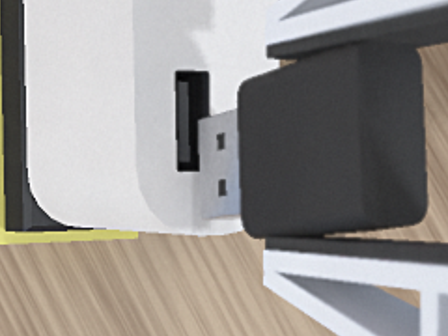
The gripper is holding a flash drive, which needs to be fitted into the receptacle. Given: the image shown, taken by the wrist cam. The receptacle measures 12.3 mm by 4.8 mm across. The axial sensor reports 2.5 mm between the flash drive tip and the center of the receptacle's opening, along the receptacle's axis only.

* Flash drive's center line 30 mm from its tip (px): (363, 138)
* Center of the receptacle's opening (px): (193, 121)
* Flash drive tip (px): (215, 170)
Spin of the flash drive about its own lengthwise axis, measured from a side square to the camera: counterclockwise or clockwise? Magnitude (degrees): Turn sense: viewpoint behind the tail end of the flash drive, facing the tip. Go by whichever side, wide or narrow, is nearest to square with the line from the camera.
Clockwise, 12 degrees
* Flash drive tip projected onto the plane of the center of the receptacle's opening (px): (205, 170)
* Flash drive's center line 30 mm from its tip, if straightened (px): (364, 164)
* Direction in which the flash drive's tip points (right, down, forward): [-0.49, 0.07, 0.87]
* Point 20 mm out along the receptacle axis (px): (280, 110)
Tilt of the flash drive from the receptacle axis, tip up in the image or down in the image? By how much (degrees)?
Down, 5 degrees
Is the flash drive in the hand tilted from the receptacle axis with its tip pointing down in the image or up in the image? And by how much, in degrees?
Down, 5 degrees
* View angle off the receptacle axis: 28 degrees
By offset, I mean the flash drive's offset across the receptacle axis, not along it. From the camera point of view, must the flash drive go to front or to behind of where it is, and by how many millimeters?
To front, 1.2 mm
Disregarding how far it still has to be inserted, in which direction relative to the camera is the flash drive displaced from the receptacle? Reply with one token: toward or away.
away
